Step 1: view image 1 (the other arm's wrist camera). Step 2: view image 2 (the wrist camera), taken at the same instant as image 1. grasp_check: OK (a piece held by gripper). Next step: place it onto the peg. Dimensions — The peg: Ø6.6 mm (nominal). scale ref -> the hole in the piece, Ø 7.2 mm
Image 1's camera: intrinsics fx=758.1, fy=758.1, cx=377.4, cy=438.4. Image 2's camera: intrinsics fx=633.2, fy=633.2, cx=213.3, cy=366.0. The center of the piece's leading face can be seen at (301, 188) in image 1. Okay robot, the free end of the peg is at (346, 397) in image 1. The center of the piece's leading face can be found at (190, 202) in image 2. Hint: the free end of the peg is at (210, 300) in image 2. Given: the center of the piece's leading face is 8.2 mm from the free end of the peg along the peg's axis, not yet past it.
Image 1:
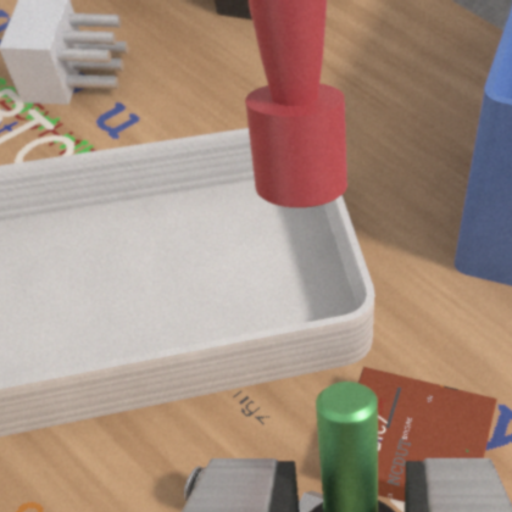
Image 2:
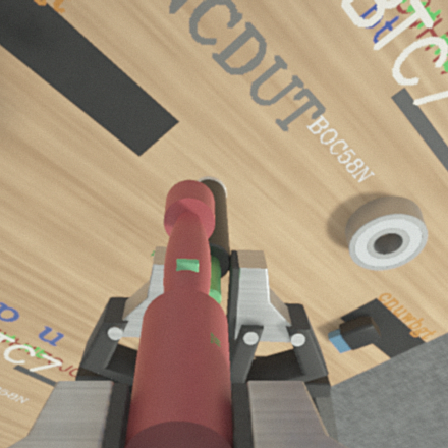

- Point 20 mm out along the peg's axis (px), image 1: (339, 223)
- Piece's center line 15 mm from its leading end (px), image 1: (292, 65)
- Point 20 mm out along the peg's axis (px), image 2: (210, 340)
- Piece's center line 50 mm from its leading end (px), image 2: (185, 312)
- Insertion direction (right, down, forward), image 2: [-0.01, -0.61, 0.79]
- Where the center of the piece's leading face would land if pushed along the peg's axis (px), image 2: (190, 189)
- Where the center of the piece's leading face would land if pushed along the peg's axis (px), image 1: (305, 245)

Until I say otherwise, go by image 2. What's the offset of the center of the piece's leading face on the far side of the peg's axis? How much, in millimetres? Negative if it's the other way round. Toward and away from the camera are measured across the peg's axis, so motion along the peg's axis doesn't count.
-33.0

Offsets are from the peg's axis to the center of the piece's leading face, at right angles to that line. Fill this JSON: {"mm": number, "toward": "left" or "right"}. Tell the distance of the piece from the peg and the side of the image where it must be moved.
{"mm": 5.5, "toward": "right"}

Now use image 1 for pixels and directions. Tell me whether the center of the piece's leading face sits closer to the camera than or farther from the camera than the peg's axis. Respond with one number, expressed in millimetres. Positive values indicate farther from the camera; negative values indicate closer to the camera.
+33.3

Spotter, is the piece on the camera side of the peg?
No
